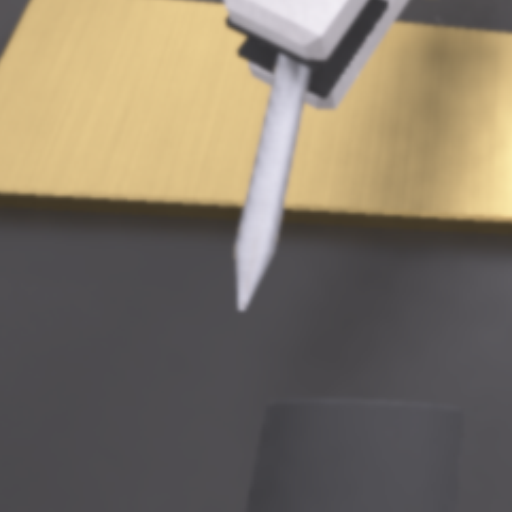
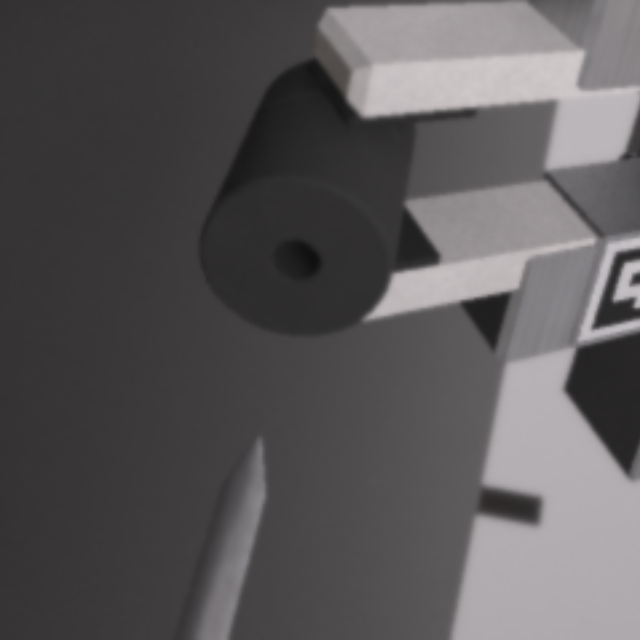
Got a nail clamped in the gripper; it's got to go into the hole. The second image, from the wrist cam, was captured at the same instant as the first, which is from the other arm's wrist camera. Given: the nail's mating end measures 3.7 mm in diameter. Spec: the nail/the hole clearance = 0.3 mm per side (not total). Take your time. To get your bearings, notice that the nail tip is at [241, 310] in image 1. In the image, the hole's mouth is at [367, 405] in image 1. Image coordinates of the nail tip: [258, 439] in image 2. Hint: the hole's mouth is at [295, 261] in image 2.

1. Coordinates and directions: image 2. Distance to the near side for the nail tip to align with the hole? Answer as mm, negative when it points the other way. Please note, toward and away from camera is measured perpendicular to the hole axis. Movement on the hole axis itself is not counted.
13.0
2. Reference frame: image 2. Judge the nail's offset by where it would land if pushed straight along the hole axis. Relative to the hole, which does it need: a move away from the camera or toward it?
toward
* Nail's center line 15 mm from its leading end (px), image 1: [274, 157]
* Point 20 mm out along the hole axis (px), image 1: [397, 187]
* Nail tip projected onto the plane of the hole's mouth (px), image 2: [276, 374]
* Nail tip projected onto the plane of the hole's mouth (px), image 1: [222, 401]
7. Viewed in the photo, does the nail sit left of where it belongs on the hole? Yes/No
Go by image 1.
Yes
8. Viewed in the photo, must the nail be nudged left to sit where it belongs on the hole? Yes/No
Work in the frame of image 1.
No
